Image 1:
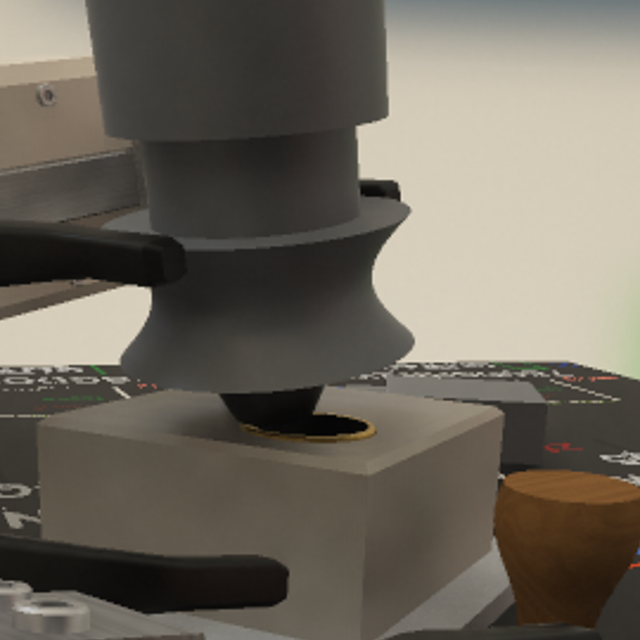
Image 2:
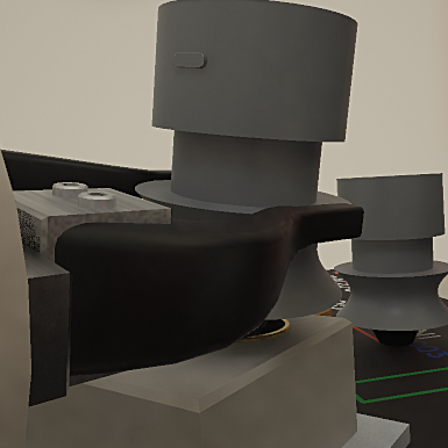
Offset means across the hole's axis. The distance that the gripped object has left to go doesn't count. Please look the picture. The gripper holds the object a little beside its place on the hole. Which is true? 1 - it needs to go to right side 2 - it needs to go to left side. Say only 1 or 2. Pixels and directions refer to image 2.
1
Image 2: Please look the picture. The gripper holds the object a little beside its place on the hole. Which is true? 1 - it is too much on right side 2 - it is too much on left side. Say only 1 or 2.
2
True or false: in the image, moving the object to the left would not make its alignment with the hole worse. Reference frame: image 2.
False
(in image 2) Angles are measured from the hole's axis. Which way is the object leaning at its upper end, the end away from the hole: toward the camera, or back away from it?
Toward the camera
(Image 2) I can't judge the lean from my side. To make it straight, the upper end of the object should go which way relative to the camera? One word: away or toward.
away
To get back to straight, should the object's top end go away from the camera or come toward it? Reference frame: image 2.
Away
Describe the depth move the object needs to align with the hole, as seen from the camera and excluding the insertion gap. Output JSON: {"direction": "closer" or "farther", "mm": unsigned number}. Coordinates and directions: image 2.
{"direction": "farther", "mm": 7}
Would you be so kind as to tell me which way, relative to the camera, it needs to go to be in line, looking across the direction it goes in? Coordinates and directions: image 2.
Away from the camera
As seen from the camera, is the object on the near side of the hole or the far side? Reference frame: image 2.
near
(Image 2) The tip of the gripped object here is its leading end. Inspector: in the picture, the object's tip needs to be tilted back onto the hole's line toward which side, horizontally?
Right
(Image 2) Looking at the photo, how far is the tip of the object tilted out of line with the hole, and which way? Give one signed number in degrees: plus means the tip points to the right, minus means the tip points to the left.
-7°
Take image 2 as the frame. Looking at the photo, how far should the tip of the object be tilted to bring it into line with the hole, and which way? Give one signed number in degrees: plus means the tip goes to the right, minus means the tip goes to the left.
7°
